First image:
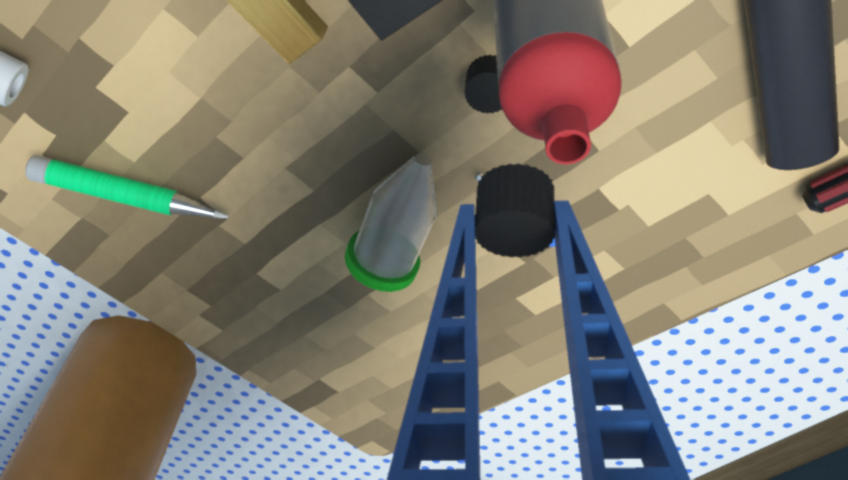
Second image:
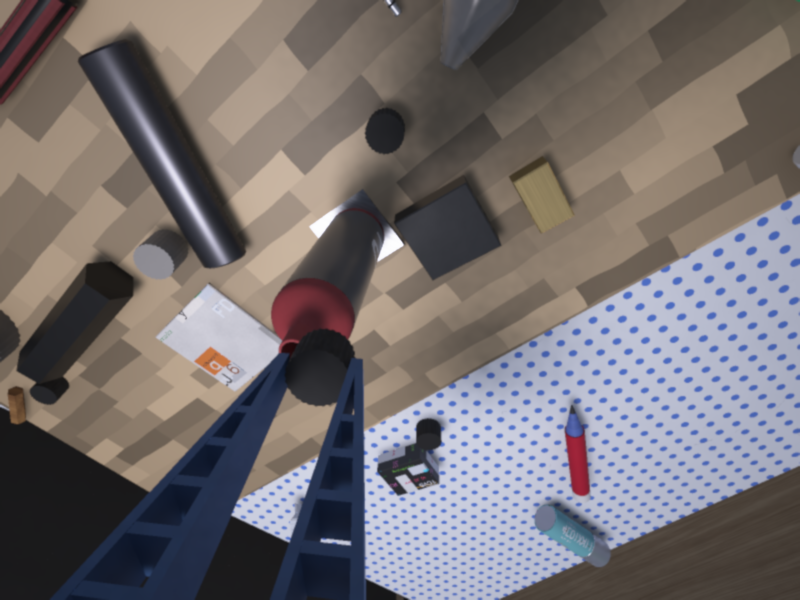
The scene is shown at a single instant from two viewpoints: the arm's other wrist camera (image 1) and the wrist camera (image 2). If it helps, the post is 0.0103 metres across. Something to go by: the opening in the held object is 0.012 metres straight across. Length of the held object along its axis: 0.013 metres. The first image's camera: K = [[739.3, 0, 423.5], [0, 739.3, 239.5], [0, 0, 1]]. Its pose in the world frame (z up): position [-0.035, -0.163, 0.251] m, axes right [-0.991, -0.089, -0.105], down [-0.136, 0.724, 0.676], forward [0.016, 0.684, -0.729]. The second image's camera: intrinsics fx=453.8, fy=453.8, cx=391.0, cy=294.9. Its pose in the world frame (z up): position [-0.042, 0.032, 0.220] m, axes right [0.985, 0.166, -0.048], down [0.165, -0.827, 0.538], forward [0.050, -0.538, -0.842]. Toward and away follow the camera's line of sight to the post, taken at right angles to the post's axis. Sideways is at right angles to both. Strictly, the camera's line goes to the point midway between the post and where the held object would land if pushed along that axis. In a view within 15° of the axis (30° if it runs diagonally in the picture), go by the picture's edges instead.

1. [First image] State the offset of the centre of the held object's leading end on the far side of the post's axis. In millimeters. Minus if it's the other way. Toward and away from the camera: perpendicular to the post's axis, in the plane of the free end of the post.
3.8

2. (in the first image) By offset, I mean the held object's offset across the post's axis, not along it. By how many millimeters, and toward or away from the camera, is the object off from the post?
3.8 mm away from the camera.

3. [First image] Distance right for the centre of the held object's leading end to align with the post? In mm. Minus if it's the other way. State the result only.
12.9

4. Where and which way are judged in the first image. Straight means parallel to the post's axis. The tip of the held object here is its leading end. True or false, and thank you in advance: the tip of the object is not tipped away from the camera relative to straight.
True

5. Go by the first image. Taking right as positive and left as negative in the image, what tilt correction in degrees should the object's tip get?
-5°

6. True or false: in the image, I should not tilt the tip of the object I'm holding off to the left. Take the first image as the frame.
False

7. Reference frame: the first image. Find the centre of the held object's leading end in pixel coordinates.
(515, 188)

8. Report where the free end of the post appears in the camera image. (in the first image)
(568, 148)

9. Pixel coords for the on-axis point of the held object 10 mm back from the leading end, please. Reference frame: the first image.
(514, 224)

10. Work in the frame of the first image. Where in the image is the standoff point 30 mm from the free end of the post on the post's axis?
(583, 245)

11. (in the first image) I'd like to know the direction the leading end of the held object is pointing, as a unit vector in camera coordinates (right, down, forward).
[0.09, -0.81, 0.57]

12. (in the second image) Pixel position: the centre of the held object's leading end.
(325, 355)

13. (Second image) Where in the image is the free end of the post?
(294, 353)

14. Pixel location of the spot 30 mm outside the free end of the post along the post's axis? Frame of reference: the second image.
(258, 419)

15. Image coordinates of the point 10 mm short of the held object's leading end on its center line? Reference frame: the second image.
(319, 372)

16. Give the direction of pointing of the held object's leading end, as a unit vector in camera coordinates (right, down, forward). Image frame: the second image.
[0.04, -0.35, 0.93]

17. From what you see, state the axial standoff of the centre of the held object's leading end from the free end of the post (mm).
7.3 mm

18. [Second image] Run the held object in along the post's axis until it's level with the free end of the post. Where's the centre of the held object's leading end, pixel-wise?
(331, 341)

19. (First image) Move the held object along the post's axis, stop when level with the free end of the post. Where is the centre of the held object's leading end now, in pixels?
(513, 167)

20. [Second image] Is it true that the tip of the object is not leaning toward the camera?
Yes

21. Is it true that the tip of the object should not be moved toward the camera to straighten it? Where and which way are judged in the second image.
No
